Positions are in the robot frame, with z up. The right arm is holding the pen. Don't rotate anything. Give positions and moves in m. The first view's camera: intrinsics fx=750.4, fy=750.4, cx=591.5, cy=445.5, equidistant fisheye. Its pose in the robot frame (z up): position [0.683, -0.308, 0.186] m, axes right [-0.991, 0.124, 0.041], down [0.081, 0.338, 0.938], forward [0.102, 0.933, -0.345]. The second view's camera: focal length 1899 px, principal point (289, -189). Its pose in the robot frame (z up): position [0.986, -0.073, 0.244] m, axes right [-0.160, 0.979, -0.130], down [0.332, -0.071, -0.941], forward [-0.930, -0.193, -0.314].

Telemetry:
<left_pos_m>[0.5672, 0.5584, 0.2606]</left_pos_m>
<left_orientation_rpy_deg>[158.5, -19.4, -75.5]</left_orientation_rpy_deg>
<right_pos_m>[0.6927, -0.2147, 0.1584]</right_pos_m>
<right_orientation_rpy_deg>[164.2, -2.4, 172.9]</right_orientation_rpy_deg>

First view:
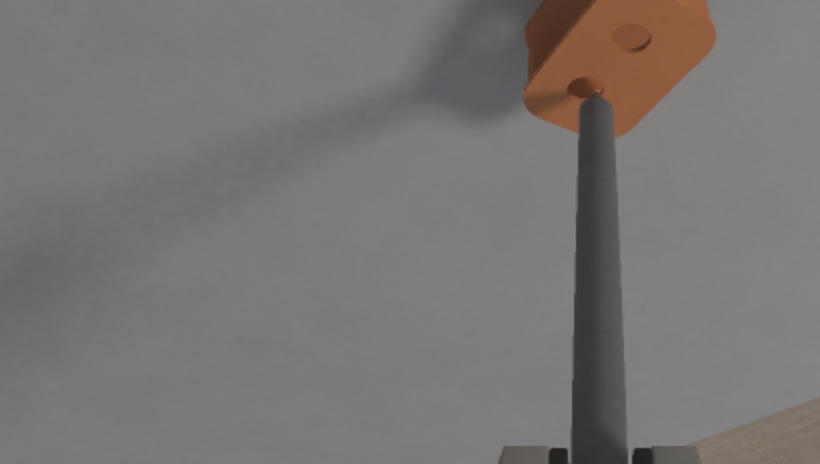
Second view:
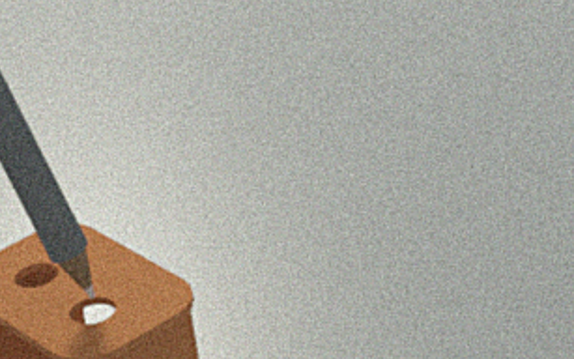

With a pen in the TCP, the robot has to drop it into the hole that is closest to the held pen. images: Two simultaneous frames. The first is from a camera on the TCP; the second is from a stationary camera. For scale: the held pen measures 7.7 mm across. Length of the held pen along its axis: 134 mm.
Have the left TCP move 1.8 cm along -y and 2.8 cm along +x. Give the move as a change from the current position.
[0.0280, -0.0180, 0.0000]
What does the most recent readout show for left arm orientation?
[158.5, -19.4, -75.5]
